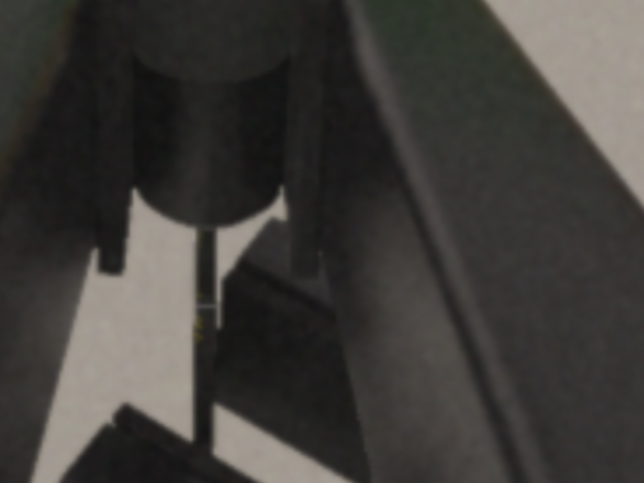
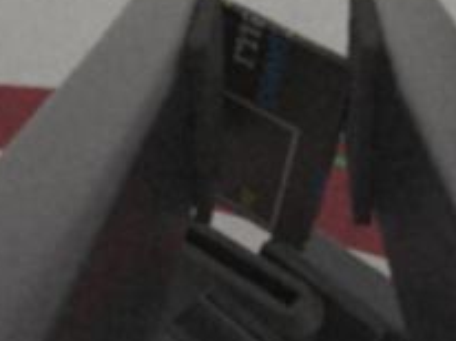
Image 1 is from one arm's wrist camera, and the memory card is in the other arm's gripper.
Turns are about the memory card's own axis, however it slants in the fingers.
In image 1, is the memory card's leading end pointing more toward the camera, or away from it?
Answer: toward
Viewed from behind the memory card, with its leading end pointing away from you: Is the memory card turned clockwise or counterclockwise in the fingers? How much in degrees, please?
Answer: 33° clockwise
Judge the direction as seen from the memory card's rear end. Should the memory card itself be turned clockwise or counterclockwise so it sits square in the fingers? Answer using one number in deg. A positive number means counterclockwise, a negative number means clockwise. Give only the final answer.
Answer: 33
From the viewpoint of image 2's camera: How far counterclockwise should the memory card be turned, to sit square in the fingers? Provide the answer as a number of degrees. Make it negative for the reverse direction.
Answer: 33
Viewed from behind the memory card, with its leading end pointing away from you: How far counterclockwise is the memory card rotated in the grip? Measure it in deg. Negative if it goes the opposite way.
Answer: -33
